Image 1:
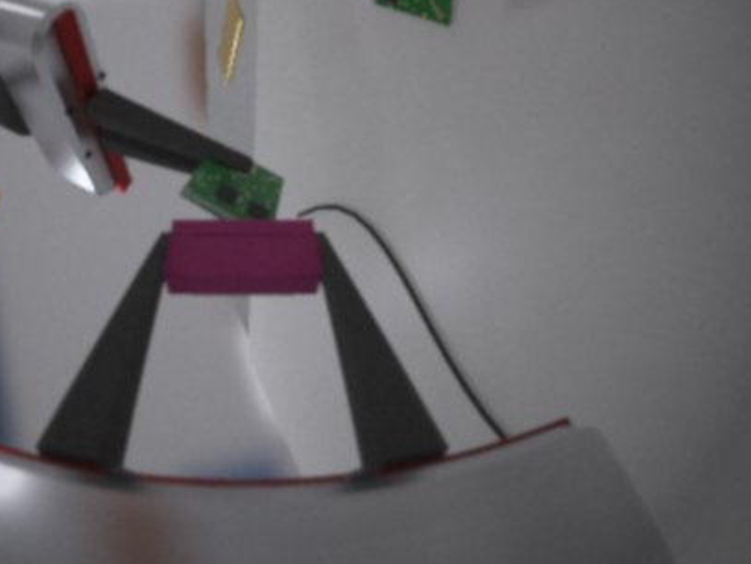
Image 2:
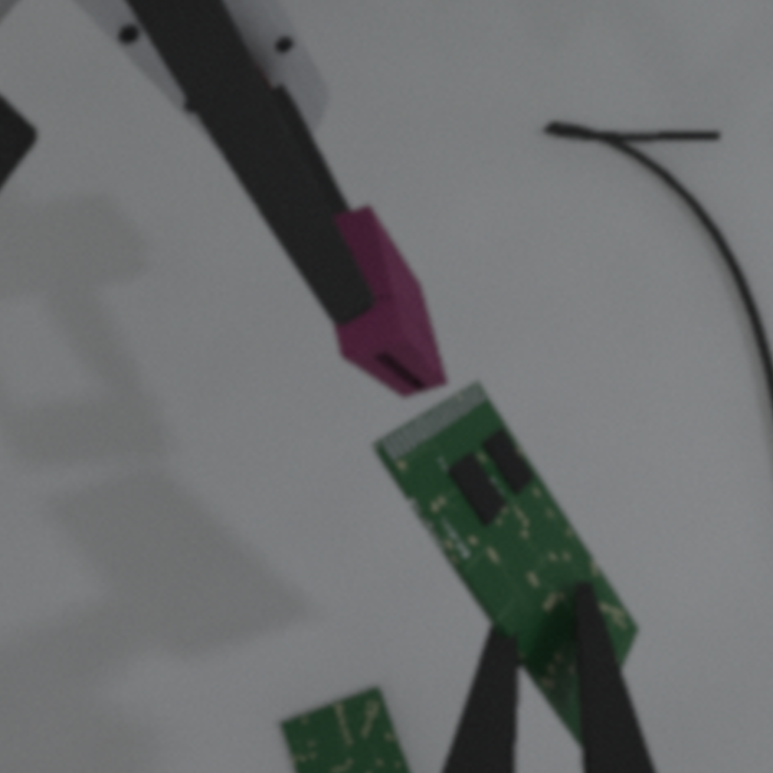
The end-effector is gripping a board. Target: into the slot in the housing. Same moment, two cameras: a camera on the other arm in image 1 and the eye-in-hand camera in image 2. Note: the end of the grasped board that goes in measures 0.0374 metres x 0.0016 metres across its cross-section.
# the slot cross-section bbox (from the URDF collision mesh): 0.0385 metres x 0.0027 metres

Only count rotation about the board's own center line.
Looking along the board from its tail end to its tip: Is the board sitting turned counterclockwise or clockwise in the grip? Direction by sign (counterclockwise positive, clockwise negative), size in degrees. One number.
+23
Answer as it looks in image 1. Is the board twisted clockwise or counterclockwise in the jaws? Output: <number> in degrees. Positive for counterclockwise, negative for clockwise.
-23
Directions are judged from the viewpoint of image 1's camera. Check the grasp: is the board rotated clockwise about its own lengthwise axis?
Yes
